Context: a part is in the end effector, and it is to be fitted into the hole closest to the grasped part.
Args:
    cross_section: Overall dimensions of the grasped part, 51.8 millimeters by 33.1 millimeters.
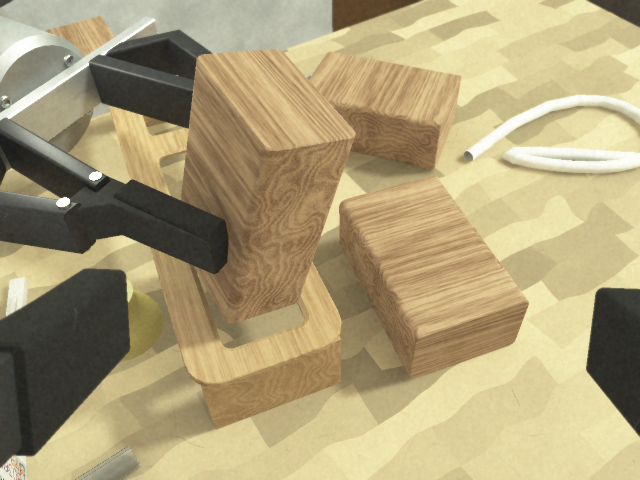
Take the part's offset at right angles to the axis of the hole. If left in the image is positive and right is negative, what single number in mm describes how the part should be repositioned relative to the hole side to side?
-2.2 mm
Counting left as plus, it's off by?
2.2 mm
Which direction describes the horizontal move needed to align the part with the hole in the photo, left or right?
Right
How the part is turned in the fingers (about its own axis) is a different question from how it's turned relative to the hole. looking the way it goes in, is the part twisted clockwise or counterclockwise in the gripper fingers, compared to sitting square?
clockwise
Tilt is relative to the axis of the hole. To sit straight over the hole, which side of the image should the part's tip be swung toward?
Right
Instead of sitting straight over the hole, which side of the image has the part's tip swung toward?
Left
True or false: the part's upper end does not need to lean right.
true
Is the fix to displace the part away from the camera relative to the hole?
No
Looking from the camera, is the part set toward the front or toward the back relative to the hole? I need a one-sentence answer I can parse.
It is set toward the back.
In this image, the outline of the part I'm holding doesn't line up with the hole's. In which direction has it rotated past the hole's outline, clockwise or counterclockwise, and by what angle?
Counterclockwise, 9°.
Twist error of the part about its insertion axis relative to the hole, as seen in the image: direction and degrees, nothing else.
counterclockwise 9°
